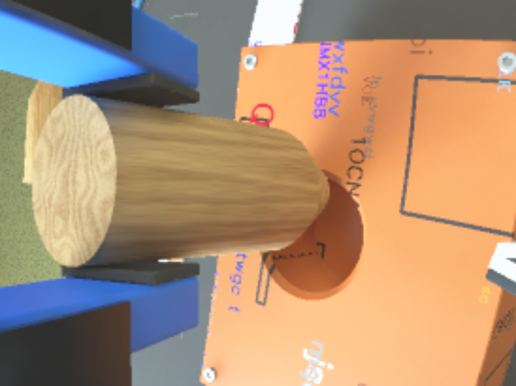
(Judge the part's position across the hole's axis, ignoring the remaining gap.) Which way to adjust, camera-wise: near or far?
Far.
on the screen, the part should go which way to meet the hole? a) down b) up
a
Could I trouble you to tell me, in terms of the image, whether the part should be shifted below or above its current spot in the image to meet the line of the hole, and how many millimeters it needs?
Below, 12 mm
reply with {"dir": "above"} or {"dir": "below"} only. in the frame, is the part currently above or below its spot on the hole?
{"dir": "above"}
